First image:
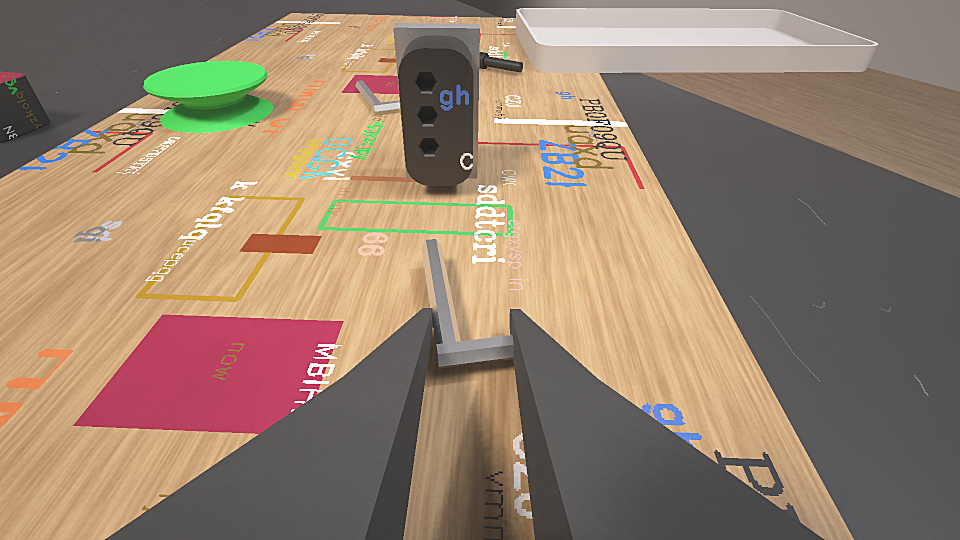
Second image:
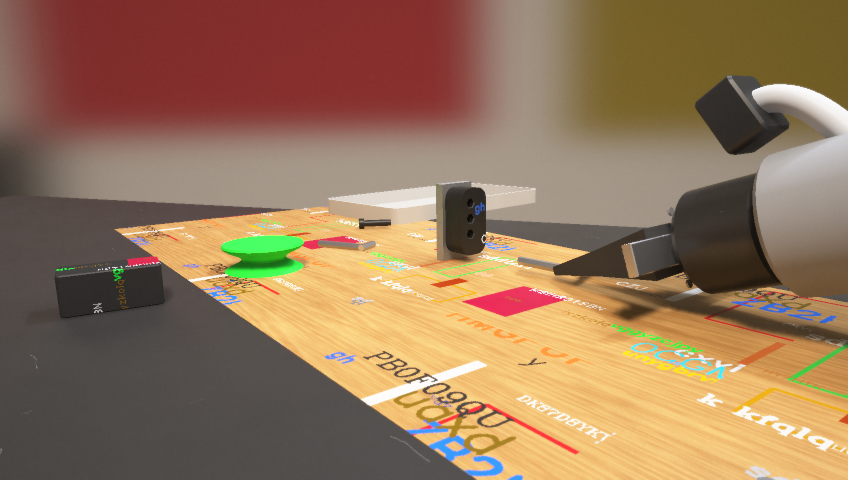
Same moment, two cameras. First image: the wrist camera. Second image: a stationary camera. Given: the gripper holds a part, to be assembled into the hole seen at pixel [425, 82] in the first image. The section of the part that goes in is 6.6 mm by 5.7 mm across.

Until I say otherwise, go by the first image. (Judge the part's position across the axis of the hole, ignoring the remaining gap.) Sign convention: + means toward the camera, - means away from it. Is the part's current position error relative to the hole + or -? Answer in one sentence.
The error is -.

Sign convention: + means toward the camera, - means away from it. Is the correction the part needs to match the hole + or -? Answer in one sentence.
The correction is +.

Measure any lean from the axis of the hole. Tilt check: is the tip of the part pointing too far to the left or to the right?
left

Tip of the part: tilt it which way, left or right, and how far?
9° to the right

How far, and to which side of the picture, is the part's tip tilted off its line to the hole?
9° to the left

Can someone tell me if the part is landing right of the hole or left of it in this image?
It's landing right of it.

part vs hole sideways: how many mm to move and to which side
8.5 mm, left

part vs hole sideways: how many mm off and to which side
8.5 mm, right
